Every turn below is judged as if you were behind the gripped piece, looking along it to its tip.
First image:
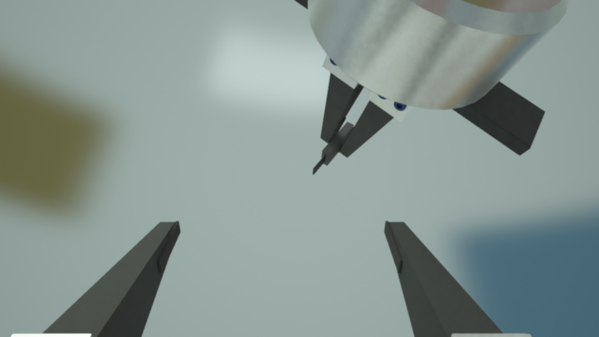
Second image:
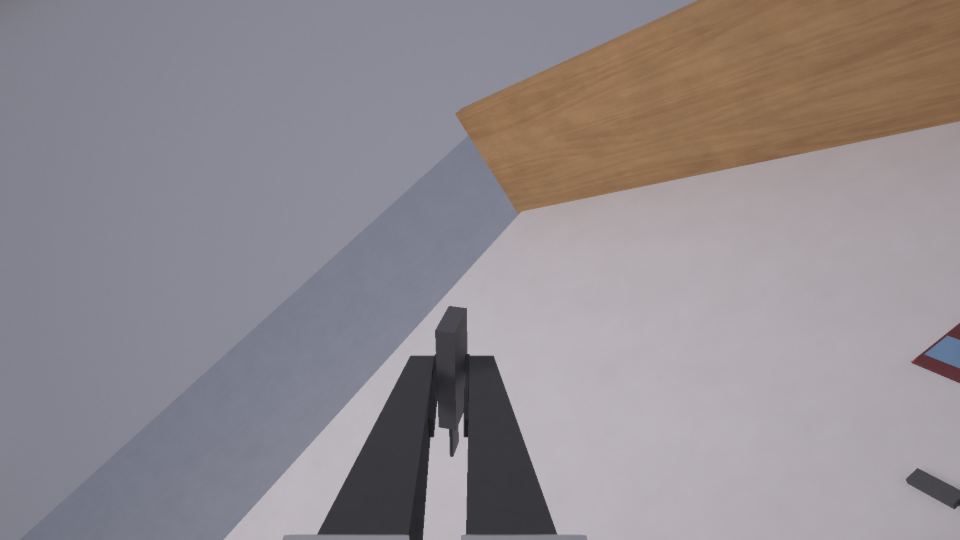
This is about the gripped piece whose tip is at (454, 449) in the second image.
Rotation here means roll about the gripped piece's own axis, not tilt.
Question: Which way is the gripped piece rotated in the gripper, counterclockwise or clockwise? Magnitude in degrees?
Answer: Clockwise, 14°
